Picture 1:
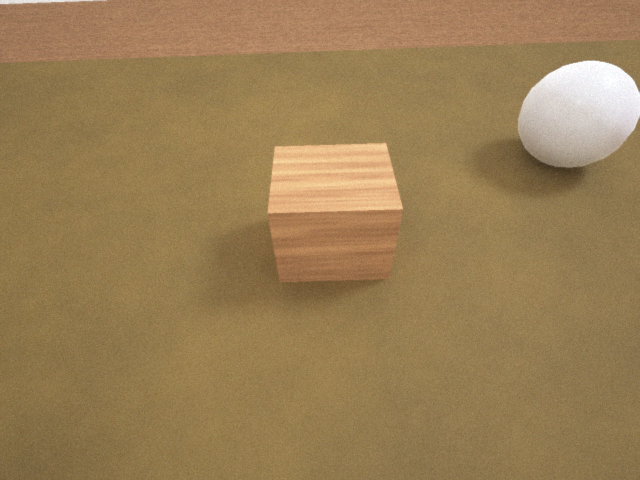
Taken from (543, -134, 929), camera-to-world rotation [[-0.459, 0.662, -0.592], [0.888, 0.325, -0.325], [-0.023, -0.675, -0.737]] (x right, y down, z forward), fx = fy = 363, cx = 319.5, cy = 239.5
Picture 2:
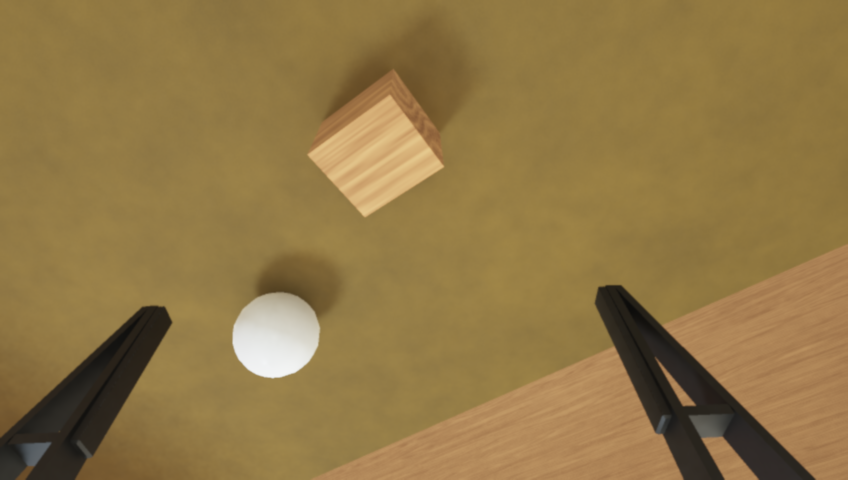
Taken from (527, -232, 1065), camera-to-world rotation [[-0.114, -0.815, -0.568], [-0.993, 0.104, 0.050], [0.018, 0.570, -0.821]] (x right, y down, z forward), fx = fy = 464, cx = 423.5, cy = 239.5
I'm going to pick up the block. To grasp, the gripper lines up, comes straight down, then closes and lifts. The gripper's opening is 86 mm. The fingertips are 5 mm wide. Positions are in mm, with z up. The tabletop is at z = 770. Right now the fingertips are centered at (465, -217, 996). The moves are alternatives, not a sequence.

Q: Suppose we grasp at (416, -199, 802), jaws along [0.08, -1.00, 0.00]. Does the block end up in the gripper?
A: Yes.

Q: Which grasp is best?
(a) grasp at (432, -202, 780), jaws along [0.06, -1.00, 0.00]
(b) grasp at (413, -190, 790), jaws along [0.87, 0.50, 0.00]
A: (b)

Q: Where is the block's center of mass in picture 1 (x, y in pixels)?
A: (332, 213)
